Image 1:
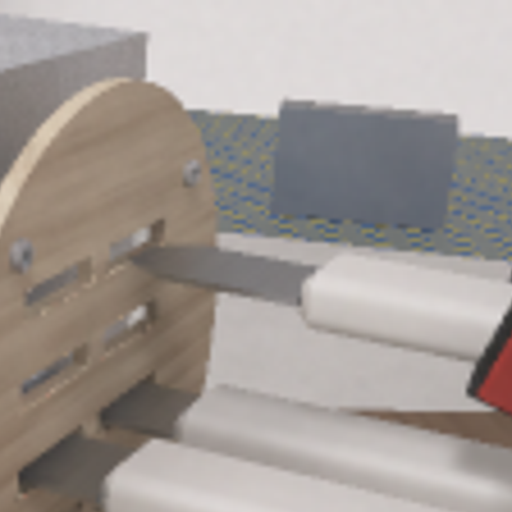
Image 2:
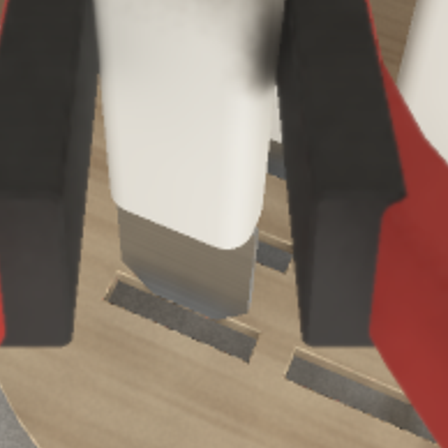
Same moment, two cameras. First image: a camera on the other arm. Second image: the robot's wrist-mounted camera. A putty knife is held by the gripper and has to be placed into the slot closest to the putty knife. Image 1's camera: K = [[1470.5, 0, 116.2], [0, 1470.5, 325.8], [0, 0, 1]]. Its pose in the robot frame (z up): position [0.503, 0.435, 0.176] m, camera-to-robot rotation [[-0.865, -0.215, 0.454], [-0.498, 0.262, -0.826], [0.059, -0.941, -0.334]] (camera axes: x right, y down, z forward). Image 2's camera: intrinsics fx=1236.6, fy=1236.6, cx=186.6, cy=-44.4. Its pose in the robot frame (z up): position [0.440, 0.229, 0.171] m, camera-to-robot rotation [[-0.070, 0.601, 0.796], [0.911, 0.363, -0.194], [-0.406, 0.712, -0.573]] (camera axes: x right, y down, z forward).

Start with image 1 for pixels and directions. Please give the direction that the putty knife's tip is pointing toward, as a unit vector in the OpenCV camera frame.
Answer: [-0.90, -0.20, 0.39]

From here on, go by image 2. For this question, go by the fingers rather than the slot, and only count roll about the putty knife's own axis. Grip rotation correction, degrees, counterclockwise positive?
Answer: +24°

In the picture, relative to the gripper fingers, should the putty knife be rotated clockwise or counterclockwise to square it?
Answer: It should be rotated counterclockwise.

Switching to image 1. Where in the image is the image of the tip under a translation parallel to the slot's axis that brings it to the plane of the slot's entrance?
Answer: (137, 253)

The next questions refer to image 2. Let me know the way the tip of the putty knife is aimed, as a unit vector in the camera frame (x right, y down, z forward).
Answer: [0.00, 0.63, 0.78]

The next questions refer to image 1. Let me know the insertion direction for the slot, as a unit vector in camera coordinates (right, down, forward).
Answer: [-0.90, -0.19, 0.39]

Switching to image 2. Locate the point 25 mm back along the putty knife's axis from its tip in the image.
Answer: (185, 230)

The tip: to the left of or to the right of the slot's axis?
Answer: right

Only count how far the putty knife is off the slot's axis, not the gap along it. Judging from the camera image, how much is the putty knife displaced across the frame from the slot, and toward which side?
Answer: 0.6 mm toward the right

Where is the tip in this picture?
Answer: (185, 305)

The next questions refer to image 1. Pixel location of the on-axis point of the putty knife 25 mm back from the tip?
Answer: (272, 279)

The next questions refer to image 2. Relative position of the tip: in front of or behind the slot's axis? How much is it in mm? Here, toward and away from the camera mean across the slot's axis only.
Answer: 1.4 mm behind

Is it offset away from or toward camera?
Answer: Away

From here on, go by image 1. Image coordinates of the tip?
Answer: (141, 253)

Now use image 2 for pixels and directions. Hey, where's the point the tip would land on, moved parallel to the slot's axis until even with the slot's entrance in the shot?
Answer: (185, 307)

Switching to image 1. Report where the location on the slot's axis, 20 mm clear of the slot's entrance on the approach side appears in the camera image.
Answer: (242, 265)

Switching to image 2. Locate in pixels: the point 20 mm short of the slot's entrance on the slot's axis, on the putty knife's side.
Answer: (180, 258)

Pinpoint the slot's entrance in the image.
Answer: (181, 315)

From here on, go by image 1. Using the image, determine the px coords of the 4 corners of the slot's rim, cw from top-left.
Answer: (109, 247), (166, 217), (164, 242), (108, 274)

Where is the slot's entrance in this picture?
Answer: (138, 245)

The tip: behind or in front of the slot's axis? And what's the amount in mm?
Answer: 0.5 mm behind
